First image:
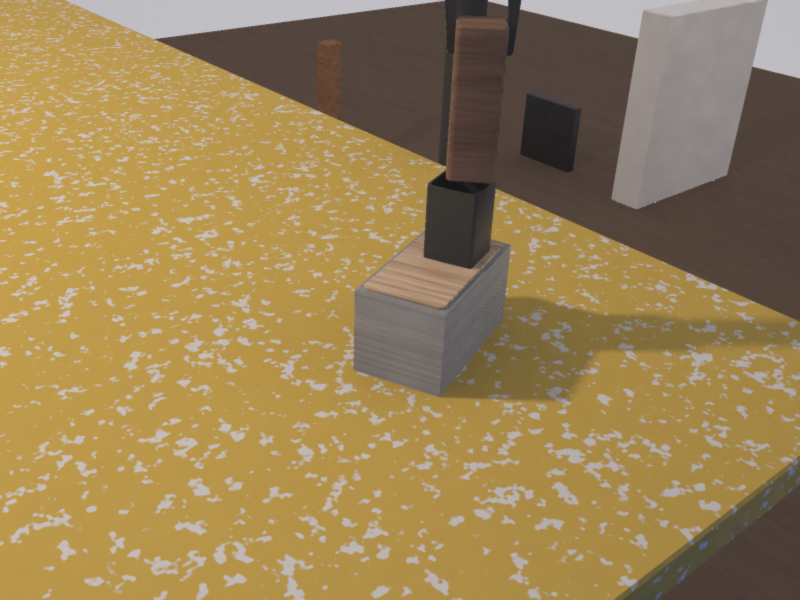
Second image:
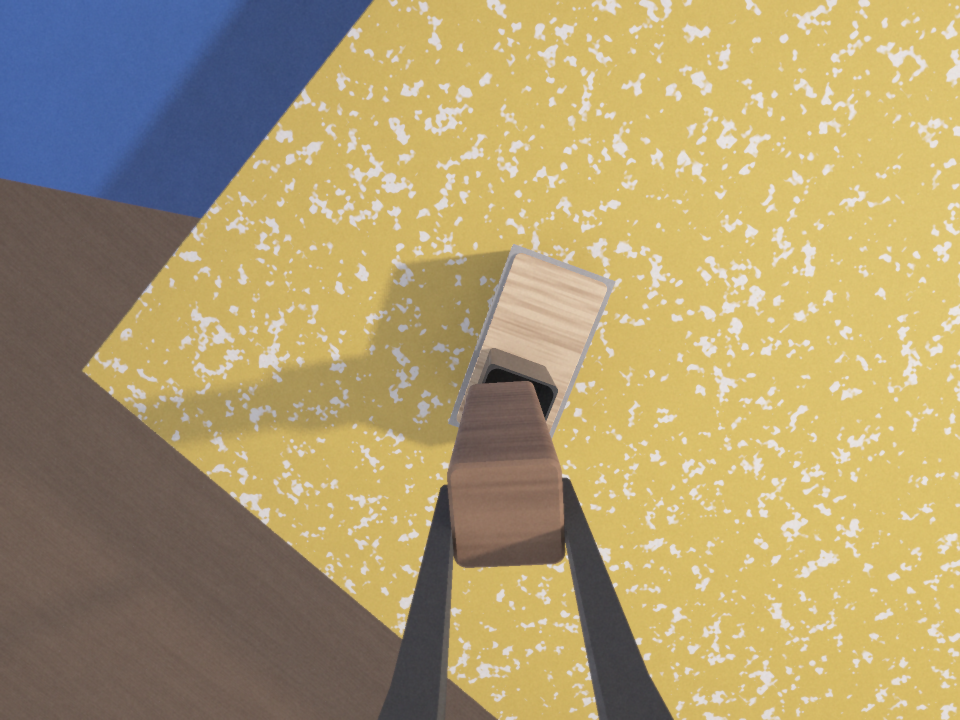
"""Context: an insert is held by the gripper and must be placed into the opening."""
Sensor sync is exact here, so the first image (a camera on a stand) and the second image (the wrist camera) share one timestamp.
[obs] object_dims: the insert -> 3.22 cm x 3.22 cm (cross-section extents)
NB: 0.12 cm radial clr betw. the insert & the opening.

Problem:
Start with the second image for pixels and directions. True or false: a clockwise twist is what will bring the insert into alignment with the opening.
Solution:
True
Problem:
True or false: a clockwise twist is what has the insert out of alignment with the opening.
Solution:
False
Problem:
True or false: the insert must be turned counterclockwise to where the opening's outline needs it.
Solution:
False
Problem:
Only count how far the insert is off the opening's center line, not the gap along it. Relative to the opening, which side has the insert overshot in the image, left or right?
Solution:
Left
